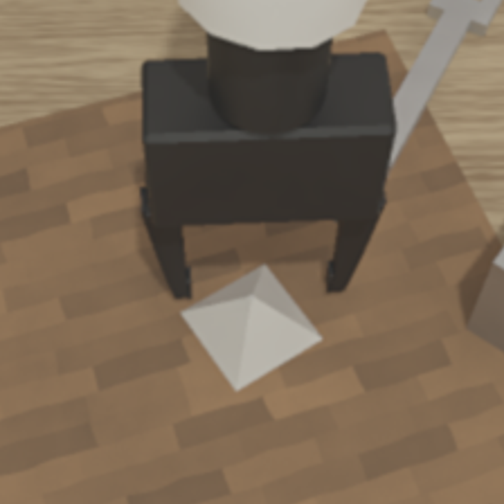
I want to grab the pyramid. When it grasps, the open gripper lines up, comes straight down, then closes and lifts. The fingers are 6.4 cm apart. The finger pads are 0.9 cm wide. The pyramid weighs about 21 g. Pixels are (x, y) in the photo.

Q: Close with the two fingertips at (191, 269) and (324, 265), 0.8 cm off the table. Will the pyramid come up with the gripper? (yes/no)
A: no
